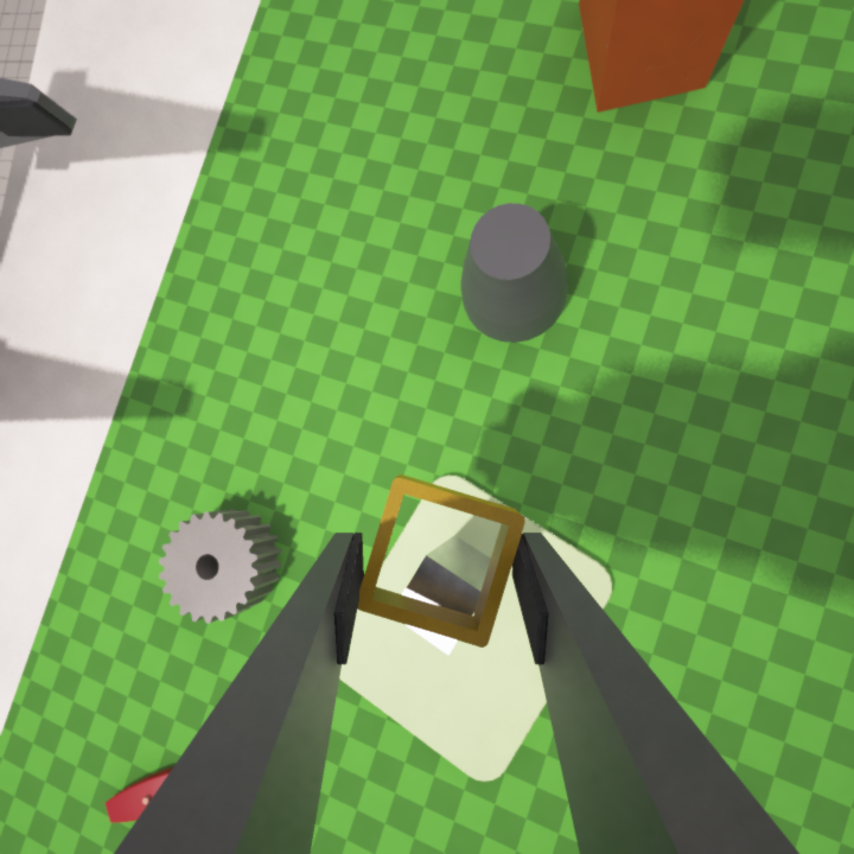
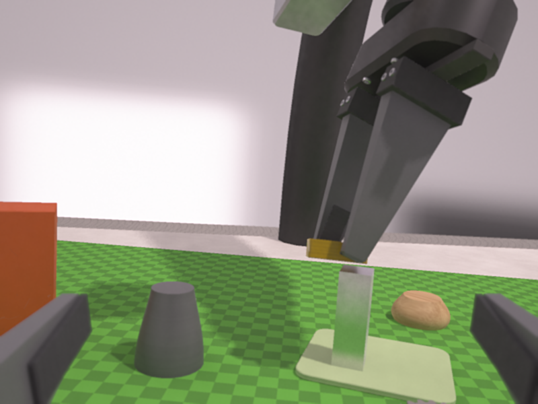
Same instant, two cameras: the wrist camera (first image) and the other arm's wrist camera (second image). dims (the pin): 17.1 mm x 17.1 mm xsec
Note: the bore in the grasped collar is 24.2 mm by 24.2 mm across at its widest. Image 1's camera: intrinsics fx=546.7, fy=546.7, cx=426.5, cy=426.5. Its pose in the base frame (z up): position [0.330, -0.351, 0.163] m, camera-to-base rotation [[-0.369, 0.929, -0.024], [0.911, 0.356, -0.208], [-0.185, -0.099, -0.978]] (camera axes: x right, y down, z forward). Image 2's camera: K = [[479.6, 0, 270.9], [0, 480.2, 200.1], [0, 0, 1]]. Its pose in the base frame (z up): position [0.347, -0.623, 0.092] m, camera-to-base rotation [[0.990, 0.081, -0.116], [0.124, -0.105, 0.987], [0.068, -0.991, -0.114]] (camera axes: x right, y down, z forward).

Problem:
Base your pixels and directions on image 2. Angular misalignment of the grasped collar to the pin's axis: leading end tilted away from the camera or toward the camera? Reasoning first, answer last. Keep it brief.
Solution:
If it were straight, the grasped collar would be seen about 77° from end-on
It's seen about 89° from end-on
Its rear end leans 89 - 77 = 12° away from the camera, so its leading end points toward the camera
So: toward
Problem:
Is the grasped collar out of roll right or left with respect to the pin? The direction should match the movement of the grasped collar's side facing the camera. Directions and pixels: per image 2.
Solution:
right
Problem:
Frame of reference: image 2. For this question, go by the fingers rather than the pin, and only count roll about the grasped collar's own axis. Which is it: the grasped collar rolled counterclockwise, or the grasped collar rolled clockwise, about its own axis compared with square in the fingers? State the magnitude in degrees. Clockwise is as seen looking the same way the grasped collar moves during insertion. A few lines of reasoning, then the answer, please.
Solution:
Across its leading end, its midline runs from (306, 257) to (362, 263)
Square in the fingers, that would run from (308, 257) to (360, 262)
So it's rolled about 17° clockwise
So: clockwise, 17°
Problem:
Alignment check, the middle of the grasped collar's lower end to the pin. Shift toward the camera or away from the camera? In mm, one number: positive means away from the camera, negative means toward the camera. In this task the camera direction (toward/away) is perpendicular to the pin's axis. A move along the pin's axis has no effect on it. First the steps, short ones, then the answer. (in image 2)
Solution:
Image 2: leading end at (334, 260), pin at (357, 269)
Image 1: leading end at (439, 552), pin at (437, 604)
Let g be the gap along the axis, d the offset away from image 2's camera, and s the offset to the right in image 2
s ≈ -12.5 mm
In image 2 it looks 3.8 mm out along the axis: 0.97 g + 0.24 d + 0.01 s = 3.8
In image 1 it looks -6.9 mm across the axis (right is positive): 0.97 d + 0.22 s = -6.9
Solving: g = 5.1 mm, d = -4.3 mm
So: +4.3
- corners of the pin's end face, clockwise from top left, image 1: (425, 555), (485, 594), (448, 654), (390, 613)
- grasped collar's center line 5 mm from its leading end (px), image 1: (439, 557)
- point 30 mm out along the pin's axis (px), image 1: (410, 638)
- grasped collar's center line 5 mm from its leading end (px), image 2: (335, 250)
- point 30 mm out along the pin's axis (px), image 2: (362, 215)
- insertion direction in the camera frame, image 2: [-0.07, 0.99, 0.11]
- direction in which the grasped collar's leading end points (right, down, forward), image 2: [-0.11, 0.99, -0.09]
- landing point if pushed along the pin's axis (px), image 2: (334, 269)
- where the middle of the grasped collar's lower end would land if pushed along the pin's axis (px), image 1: (442, 550)
